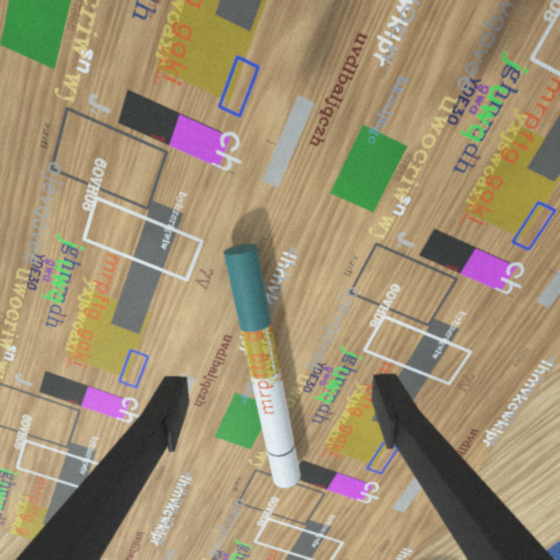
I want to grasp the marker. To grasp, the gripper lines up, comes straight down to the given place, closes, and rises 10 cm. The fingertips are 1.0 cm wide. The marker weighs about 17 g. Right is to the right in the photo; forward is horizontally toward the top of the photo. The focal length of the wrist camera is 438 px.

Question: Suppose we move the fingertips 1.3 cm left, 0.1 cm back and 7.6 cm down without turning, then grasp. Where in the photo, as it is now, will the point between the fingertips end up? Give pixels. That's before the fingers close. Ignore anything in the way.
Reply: [253, 299]

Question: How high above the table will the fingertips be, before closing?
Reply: 1.2 cm

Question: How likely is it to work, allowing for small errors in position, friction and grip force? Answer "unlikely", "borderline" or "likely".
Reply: borderline
